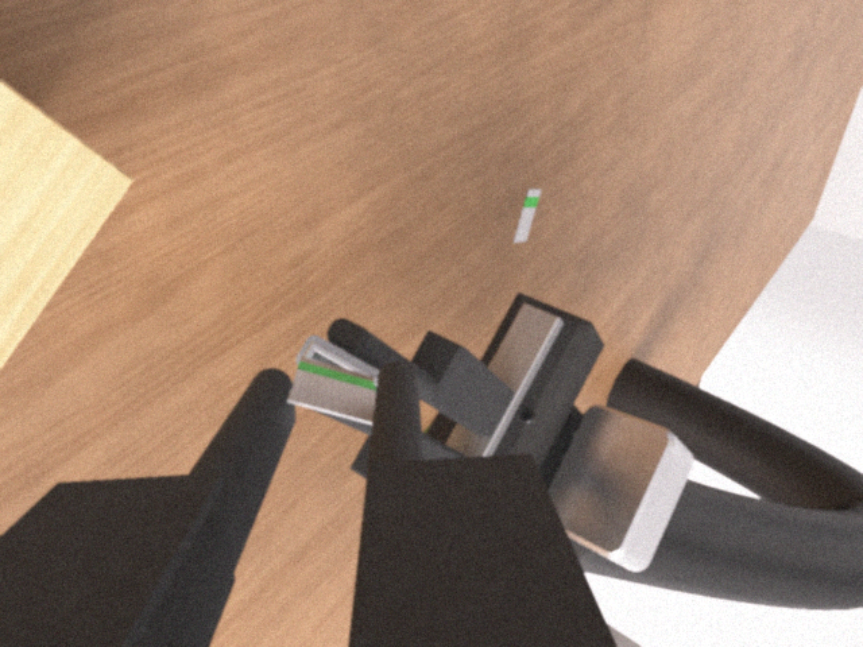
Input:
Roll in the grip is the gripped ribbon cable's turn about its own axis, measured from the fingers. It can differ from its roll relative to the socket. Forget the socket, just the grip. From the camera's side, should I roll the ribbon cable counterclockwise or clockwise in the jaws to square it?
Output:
counterclockwise
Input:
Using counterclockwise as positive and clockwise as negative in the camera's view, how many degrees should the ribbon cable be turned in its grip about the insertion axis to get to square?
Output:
+21°
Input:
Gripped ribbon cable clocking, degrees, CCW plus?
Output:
-21°
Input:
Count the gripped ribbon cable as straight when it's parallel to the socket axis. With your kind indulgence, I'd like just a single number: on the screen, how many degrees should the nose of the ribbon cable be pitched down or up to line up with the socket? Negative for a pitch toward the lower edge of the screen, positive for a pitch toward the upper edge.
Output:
-14°
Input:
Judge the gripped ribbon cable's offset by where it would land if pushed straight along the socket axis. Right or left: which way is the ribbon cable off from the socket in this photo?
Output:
It's off to the left.
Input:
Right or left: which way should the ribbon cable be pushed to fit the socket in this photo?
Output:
It should be pushed to the right.
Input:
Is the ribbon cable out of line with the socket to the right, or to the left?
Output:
left
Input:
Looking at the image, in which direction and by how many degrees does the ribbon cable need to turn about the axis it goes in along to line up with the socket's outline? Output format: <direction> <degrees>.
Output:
clockwise 13
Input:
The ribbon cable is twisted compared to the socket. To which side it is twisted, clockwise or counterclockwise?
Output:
Counterclockwise
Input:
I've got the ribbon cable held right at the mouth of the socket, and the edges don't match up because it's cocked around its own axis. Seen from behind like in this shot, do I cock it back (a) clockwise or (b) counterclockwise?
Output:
a
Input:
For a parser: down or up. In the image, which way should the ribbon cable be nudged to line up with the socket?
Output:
down
